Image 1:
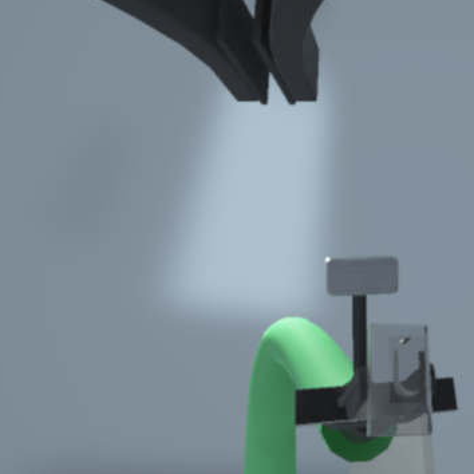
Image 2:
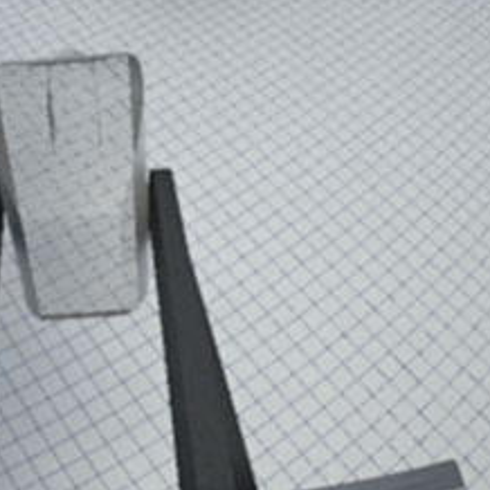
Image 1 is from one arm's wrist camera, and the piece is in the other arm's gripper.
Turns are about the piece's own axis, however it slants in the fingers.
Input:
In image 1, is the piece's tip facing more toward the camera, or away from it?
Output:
toward
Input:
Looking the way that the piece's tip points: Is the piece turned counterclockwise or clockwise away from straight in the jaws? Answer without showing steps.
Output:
counterclockwise
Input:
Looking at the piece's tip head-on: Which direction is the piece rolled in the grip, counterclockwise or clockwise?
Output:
clockwise
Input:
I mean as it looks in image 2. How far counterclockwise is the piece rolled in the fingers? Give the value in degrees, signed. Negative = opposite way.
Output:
+4.5
